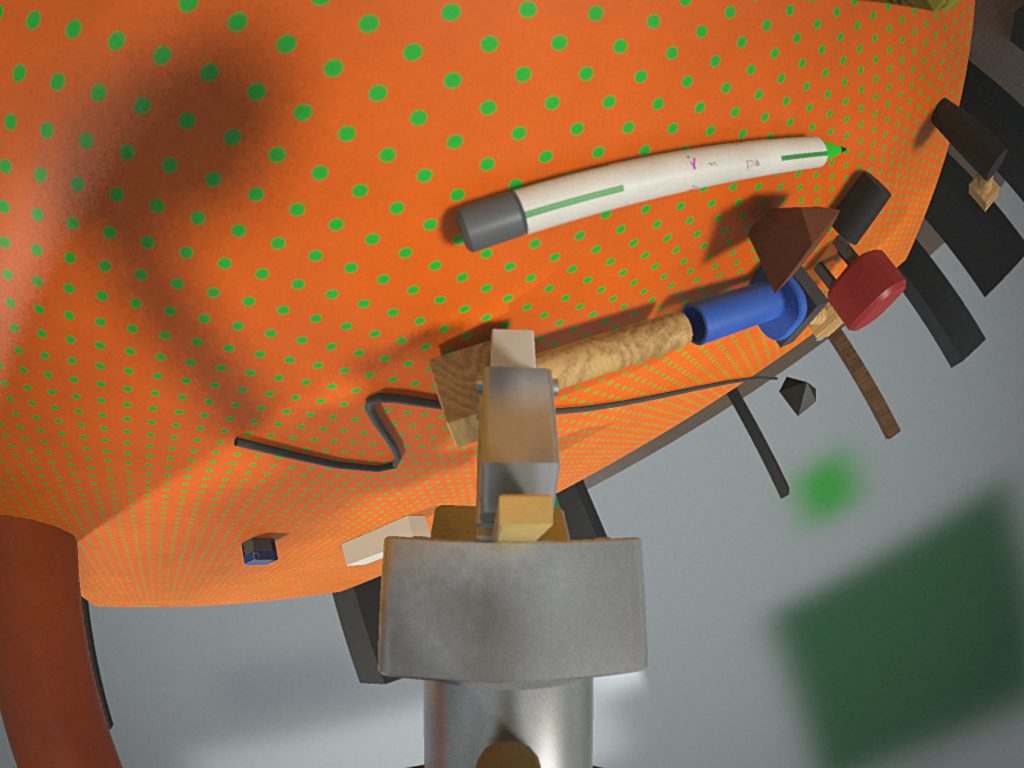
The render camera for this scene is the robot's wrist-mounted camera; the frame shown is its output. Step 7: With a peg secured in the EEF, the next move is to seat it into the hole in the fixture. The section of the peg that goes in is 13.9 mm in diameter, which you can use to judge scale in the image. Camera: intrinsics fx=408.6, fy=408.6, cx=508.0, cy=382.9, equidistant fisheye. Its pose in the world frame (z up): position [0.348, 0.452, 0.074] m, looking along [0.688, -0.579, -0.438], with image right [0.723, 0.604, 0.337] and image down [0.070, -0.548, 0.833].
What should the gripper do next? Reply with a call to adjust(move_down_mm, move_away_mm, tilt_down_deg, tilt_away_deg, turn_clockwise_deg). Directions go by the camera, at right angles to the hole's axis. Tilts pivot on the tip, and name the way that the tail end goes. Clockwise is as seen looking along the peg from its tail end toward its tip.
adjust(0.0, -0.1, 0, 0, 0)
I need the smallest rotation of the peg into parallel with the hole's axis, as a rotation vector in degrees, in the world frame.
[0, 0, 0]
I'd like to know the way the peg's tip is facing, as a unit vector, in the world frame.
[0.76, 0.65, 0.00]
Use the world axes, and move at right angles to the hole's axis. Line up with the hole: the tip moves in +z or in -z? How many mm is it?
0 mm
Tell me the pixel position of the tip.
(681, 328)
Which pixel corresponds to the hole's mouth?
(693, 324)
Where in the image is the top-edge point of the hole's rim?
(687, 306)
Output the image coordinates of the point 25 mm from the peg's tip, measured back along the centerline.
(626, 346)
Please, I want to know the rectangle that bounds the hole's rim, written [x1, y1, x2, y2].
[682, 306, 705, 342]
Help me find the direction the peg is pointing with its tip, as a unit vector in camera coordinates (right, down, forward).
[0.94, -0.31, 0.15]
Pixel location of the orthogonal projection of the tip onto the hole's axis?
(681, 328)
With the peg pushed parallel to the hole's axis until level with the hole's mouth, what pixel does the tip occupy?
(693, 324)
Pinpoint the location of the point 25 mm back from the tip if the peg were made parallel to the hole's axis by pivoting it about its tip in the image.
(626, 346)
